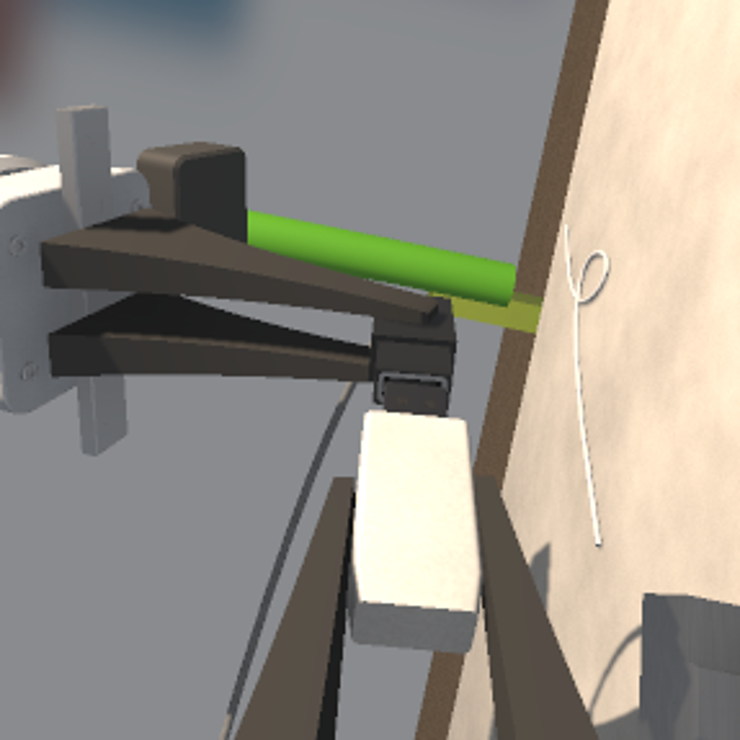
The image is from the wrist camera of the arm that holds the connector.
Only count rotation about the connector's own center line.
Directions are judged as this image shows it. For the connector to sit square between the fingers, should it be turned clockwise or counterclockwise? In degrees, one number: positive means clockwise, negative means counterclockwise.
-7.5
